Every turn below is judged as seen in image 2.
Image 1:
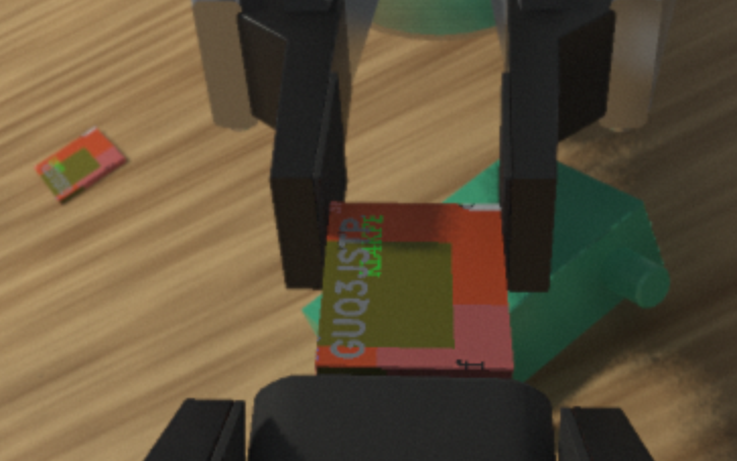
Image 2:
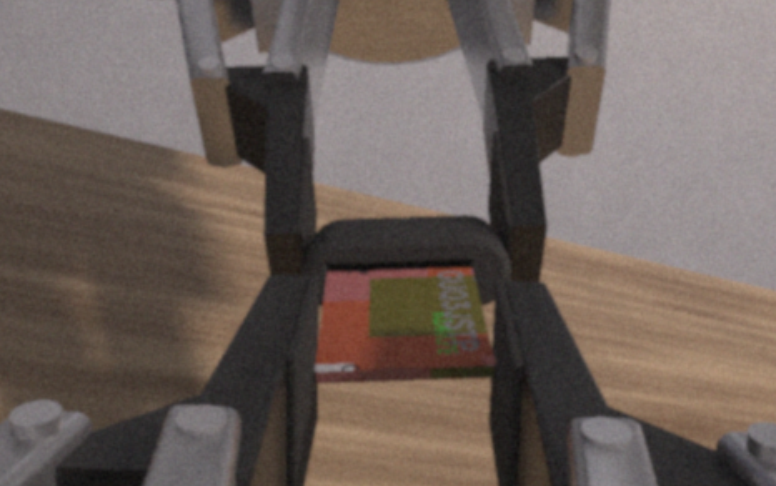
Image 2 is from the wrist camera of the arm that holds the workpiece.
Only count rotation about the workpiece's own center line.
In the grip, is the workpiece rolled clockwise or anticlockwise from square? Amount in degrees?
anticlockwise, 3 degrees
